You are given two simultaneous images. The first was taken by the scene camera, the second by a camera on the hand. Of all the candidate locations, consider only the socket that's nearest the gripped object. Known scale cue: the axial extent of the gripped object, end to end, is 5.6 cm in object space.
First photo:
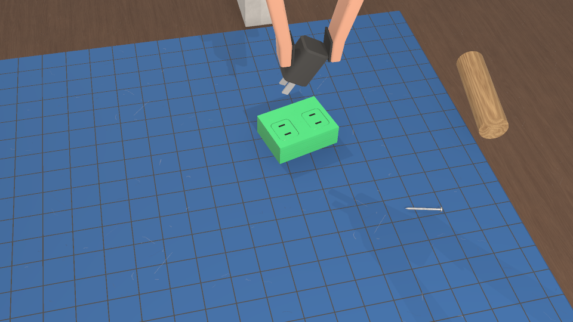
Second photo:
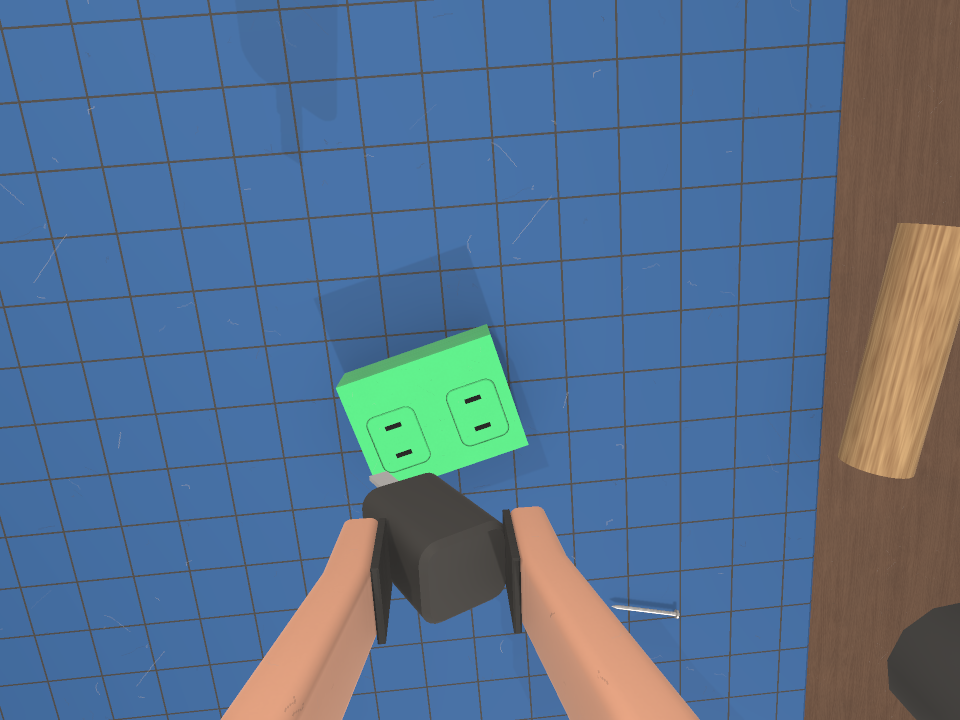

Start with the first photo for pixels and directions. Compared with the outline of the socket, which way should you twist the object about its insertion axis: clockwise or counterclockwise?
Twist it counterclockwise.

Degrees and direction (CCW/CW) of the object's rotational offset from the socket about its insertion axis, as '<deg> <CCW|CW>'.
17 CW

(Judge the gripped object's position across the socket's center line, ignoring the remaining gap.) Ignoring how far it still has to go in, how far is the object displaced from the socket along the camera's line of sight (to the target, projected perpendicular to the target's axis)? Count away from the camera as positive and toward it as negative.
+1.4 mm

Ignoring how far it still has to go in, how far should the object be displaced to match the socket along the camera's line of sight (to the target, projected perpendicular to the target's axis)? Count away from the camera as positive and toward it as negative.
-1.4 mm

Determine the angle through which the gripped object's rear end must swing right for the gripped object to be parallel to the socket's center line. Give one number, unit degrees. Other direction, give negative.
-30

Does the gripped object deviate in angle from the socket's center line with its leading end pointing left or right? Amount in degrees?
left, 30°

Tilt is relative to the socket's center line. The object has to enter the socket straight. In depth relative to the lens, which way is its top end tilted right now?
Away from the lens

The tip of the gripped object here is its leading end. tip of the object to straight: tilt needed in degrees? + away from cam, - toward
+6°

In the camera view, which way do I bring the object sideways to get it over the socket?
To the right

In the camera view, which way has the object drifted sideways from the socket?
To the left

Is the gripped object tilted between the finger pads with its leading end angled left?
yes
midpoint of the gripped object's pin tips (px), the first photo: (283, 89)
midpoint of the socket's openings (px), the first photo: (284, 129)
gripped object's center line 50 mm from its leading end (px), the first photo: (312, 50)
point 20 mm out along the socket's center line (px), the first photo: (285, 115)
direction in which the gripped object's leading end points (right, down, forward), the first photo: [-0.52, 0.63, 0.58]
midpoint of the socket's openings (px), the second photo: (398, 440)
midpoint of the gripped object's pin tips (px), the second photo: (379, 492)
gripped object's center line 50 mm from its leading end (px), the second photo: (456, 563)
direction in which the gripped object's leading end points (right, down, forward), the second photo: [-0.55, -0.21, 0.81]
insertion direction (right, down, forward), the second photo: [-0.05, -0.24, 0.97]
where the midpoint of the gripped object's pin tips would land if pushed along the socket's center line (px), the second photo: (392, 436)
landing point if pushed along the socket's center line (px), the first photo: (281, 128)

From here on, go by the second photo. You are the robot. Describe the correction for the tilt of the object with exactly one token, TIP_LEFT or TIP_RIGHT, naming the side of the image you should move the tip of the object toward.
TIP_RIGHT
